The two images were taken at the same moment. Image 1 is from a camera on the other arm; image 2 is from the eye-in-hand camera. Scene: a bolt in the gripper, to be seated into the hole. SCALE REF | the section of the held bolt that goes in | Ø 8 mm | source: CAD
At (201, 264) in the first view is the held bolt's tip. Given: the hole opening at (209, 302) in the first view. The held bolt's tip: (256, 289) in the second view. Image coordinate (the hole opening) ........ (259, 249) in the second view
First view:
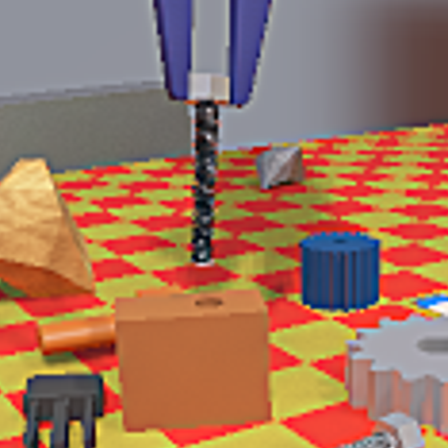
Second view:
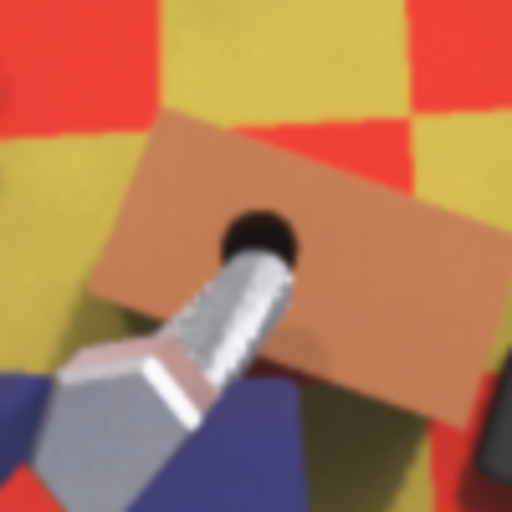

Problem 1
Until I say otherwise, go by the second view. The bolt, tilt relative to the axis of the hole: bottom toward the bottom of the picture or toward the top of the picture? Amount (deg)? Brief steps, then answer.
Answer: Bottom at (256, 289)
50 mm back along its center line: (131, 432)
If it were straight, that would be at (252, 280)
The difference has a component of 152.9 px toward the bottom of the picture
At about 13.73 px/mm, that's 152.9 / 13.73 = 11.1 mm
Its top leans asin(11.1 / 50) = 13° that way, so its bottom points toward the top of the picture
Answer: 13° up
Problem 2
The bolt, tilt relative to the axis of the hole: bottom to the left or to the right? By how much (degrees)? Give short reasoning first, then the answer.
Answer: Bottom at (256, 289)
50 mm back along its center line: (131, 432)
If it were straight, that would be at (252, 280)
The difference has a component of 115.0 px to the left
At about 13.07 px/mm, that's 115.0 / 13.07 = 8.8 mm
Its top leans asin(8.8 / 50) = 10° that way, so its bottom points to the right
Answer: 10° right
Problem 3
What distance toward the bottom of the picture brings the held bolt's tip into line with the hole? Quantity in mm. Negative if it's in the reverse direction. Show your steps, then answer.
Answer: Bottom at (256, 289), hole at (259, 249)
Gap along the axis ≈ 10.3 mm
Pushed straight in, it lands at (256, 291)
Its miss has a component of 41.2 px toward the bottom of the picture
Scale that way ≈ 9.64 px/mm
Offset = 41.2 / 9.64 = 4.3 mm
Answer: -4.3
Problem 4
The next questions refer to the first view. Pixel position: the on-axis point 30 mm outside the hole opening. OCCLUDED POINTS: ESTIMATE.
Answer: (204, 200)
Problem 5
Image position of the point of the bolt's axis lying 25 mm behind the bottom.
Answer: (204, 177)
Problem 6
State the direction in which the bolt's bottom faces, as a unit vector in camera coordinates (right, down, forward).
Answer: [-0.03, 1.00, -0.01]
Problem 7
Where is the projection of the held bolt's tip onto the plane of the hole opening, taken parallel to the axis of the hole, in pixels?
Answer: (203, 298)
